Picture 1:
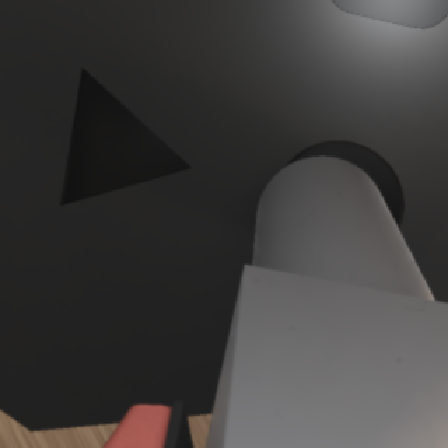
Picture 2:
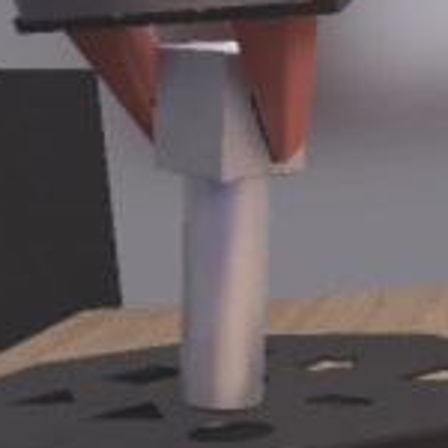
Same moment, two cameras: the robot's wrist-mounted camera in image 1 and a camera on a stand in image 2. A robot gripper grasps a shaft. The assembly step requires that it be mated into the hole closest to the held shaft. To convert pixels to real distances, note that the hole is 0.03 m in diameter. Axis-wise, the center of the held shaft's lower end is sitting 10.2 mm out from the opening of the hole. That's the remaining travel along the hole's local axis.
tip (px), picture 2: (220, 402)
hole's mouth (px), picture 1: (338, 204)
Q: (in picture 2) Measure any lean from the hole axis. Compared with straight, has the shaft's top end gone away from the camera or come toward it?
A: Toward
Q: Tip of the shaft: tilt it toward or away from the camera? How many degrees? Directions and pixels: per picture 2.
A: Toward, 5.8°
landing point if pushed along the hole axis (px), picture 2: (223, 430)
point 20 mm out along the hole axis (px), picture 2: (225, 375)
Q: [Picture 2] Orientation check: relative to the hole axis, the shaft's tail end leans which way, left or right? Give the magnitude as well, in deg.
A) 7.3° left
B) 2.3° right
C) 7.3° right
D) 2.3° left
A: C
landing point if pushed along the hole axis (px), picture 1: (324, 203)
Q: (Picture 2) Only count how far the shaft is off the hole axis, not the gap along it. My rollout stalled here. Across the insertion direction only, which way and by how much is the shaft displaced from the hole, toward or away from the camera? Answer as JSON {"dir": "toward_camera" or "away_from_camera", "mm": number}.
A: {"dir": "away_from_camera", "mm": 2.2}
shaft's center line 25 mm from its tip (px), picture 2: (222, 333)
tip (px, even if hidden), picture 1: (320, 216)
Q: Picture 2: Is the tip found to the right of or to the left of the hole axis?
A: left
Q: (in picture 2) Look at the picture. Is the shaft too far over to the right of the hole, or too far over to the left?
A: left
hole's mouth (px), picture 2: (230, 431)
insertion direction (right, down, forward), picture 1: [0.12, -0.17, 0.98]
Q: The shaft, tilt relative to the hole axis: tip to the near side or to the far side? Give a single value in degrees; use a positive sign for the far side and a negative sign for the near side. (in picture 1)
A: 2.5
